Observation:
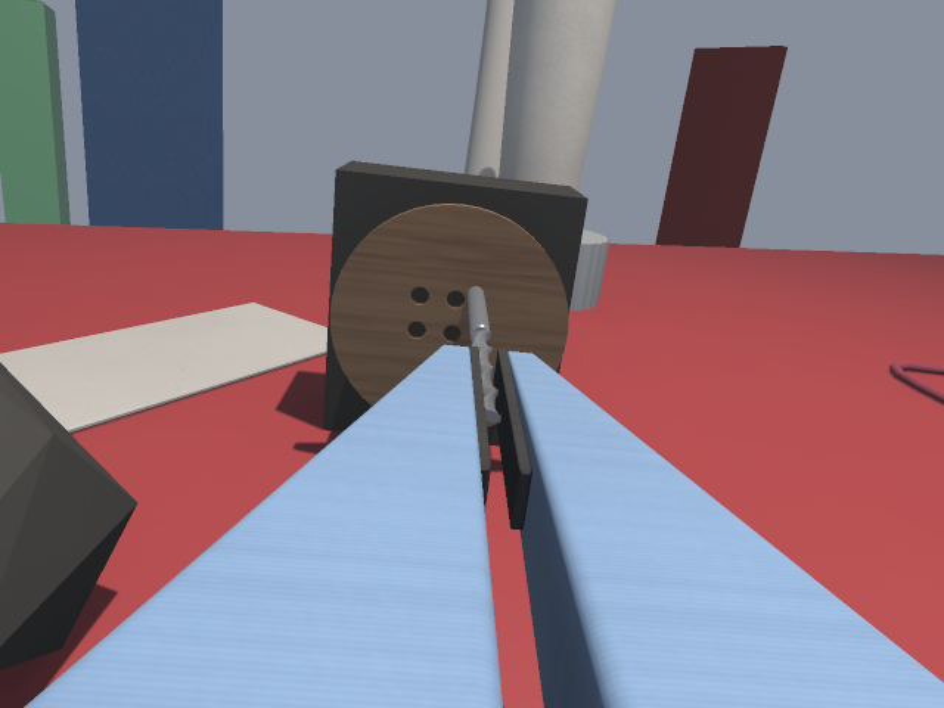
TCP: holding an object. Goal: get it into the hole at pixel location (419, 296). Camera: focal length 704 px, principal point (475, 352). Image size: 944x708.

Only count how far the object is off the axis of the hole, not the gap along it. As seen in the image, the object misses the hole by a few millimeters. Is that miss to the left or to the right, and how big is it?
To the right, 11.0 mm

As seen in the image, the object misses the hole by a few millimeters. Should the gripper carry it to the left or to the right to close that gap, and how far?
To the left, 11.0 mm

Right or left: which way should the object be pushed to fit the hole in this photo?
It should be pushed to the left.
